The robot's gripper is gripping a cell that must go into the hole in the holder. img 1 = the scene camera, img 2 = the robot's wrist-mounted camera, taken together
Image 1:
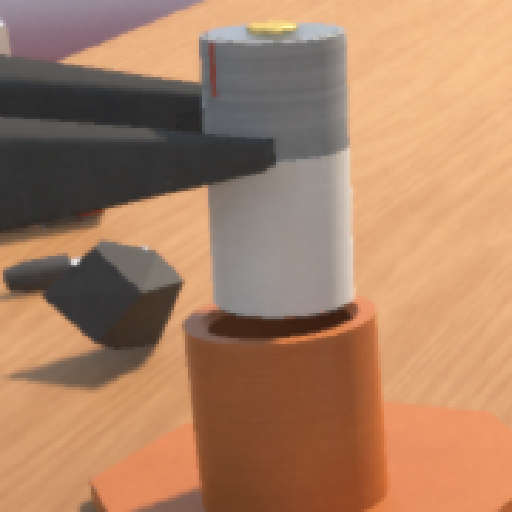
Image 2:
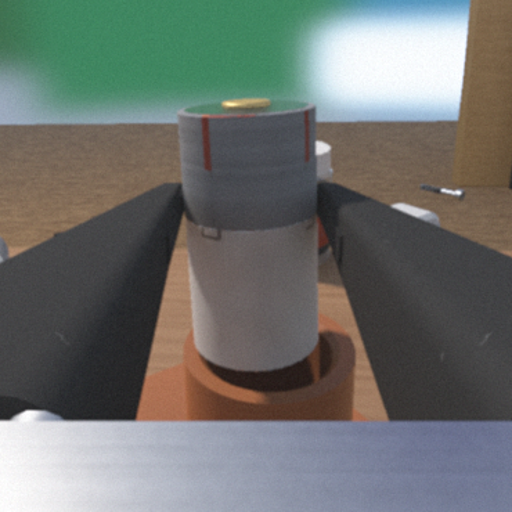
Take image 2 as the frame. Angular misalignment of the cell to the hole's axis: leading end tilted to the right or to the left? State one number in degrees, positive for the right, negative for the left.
2

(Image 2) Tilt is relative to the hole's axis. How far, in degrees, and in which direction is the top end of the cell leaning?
2° to the left
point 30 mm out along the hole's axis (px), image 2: (268, 241)
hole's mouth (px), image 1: (279, 316)
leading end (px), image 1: (283, 300)

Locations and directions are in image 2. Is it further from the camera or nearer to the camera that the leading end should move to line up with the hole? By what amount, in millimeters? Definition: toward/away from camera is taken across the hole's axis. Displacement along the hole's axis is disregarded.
0 mm

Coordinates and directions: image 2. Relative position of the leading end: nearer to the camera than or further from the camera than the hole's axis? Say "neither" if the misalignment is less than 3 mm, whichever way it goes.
neither
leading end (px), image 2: (256, 335)
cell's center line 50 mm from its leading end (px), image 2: (248, 151)
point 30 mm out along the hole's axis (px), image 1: (267, 188)
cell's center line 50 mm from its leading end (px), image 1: (274, 81)
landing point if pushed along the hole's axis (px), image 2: (256, 344)
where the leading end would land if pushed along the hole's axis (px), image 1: (284, 311)

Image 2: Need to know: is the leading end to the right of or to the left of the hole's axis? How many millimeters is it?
left, 3 mm
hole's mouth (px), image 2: (268, 345)
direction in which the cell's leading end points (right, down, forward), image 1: [0.04, 0.91, 0.42]

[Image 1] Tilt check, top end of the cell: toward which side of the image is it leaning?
Right
